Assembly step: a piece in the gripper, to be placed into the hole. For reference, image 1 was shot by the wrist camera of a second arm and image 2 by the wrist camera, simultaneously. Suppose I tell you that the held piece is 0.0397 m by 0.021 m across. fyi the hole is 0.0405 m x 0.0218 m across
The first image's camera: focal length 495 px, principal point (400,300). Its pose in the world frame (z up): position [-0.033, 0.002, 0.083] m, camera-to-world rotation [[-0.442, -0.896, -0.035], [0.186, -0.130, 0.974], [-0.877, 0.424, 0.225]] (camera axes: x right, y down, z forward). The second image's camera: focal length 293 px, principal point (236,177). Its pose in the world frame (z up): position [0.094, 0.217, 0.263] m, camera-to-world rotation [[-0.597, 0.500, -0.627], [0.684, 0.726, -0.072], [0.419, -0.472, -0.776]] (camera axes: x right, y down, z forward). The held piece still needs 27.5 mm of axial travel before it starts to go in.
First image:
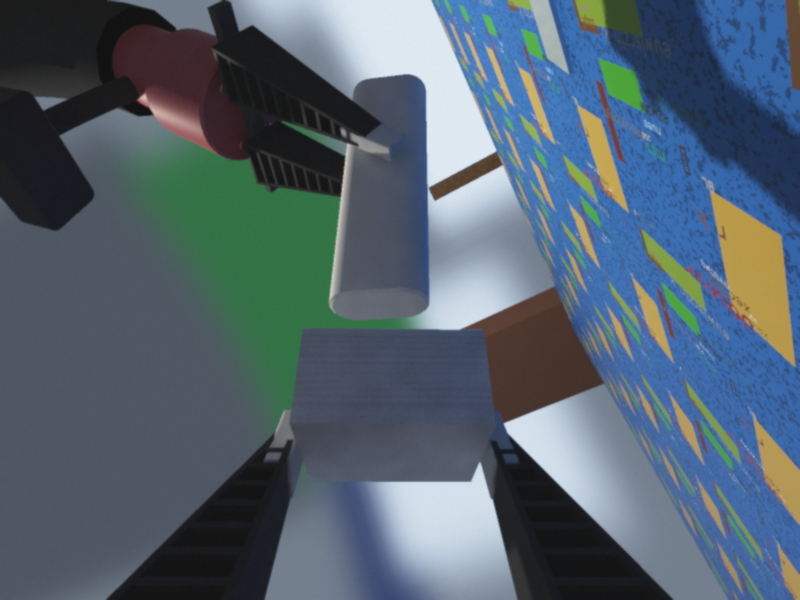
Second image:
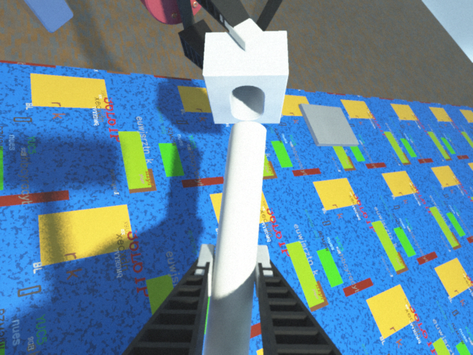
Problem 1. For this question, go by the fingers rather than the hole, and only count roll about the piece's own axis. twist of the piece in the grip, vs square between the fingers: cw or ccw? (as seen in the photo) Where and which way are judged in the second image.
cw

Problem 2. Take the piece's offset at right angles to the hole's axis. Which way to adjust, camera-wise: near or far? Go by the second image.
Far.

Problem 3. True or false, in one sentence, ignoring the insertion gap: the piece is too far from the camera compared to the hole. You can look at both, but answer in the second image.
False, it is not too far from the camera.

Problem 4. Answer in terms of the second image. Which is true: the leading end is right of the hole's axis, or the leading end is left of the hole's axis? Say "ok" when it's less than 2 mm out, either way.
ok

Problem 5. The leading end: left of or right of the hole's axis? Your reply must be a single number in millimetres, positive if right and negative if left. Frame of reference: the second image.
-0.4

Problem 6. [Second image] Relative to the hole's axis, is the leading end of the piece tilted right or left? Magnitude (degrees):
Right, 5°

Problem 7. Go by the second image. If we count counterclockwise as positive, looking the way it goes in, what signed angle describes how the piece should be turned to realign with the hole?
10°

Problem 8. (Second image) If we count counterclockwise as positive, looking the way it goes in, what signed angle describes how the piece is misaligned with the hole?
-10°

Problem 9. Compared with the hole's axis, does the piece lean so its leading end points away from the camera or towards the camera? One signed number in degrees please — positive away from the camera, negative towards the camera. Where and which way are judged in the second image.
-1
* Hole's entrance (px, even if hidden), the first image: (399,368)
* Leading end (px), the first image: (379,306)
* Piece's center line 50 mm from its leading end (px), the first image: (383,211)
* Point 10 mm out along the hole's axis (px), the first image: (399,345)
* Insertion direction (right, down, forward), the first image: [0.00, 0.79, -0.61]
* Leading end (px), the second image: (246,135)
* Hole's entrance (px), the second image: (247,104)
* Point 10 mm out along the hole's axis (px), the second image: (247,117)
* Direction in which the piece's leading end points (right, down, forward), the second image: [0.10, -0.95, 0.31]
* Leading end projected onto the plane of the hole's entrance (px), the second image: (246,97)
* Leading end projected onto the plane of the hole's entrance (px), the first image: (377,368)
